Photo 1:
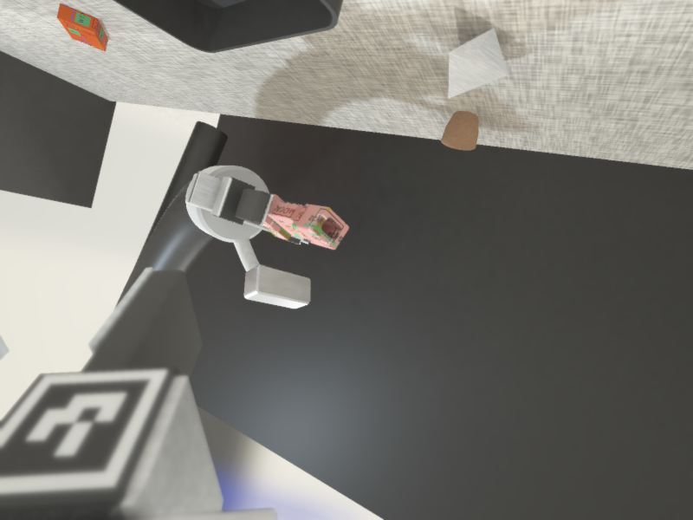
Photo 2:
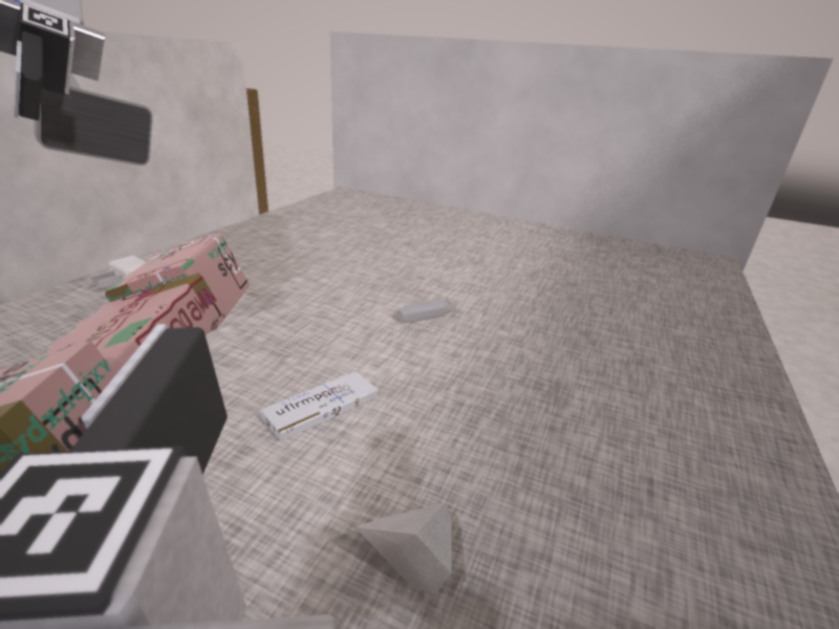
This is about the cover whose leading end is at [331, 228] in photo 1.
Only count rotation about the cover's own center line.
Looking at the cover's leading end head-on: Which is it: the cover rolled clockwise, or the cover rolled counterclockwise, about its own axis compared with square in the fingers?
clockwise
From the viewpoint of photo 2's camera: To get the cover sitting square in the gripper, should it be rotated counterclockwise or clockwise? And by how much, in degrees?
clockwise, 18.0°
